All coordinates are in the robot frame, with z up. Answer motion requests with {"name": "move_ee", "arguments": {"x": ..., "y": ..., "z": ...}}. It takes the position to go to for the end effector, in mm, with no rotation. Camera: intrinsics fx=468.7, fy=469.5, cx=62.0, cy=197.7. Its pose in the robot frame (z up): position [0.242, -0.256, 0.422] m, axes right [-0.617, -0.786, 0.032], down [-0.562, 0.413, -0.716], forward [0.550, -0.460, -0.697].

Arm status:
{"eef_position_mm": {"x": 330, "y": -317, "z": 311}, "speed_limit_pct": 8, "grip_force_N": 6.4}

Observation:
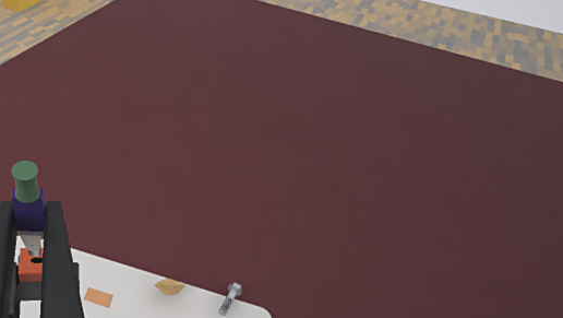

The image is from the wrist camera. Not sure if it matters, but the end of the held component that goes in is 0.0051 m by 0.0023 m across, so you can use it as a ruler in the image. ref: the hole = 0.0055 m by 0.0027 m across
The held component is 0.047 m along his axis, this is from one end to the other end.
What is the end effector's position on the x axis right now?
330 mm
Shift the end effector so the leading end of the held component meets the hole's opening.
{"name": "move_ee", "arguments": {"x": 334, "y": -321, "z": 300}}
